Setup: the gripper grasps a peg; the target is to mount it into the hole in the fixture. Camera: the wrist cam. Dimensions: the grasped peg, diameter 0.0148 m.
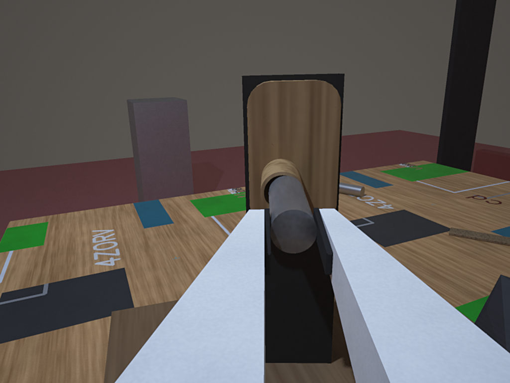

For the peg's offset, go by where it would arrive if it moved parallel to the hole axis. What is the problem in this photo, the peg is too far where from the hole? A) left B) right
B
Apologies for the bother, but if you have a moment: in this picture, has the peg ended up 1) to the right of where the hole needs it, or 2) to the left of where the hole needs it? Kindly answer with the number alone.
1
